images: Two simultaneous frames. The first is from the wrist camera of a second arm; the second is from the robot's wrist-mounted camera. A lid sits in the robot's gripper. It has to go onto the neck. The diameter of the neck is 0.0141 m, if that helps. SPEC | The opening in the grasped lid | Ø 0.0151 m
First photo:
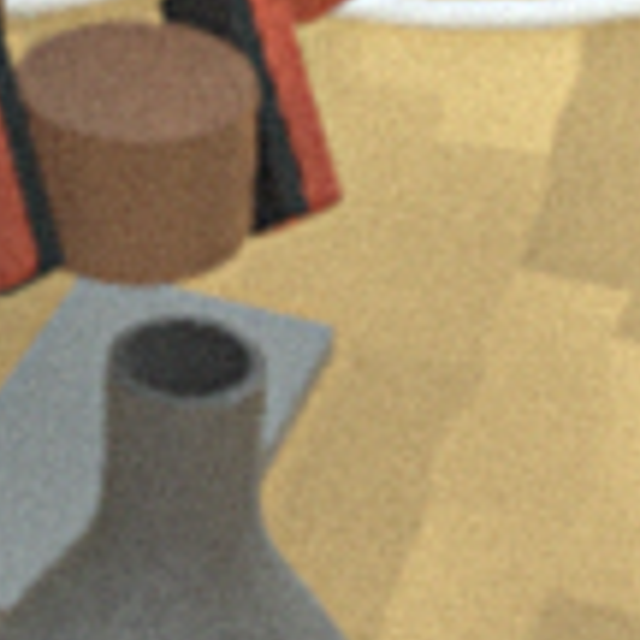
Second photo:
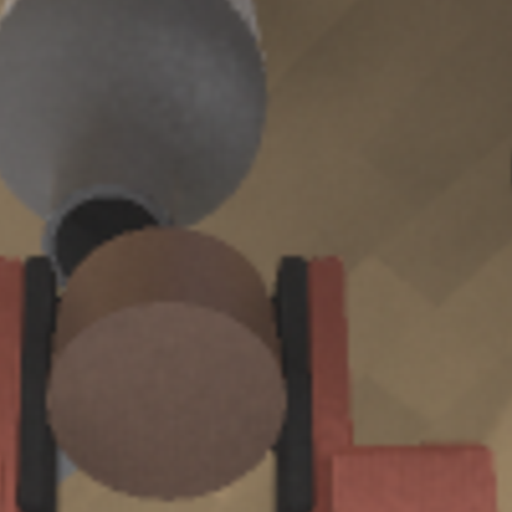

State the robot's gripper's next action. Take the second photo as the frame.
Shift the lid 6 mm left. Then guide it straight on.
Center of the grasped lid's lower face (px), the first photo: (131, 222)
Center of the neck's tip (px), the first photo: (186, 358)
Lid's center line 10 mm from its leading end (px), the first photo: (134, 120)
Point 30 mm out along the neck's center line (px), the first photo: (199, 58)
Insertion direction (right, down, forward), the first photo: [0.01, 0.91, 0.41]
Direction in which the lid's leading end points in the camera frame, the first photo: [0.02, 0.91, 0.41]
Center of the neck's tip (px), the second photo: (109, 247)
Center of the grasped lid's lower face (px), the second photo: (165, 322)
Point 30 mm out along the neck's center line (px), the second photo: (95, 410)
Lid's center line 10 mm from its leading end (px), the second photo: (166, 380)
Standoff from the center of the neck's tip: 15 mm
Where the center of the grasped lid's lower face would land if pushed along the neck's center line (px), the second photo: (166, 247)
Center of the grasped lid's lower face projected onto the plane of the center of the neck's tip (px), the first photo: (126, 372)
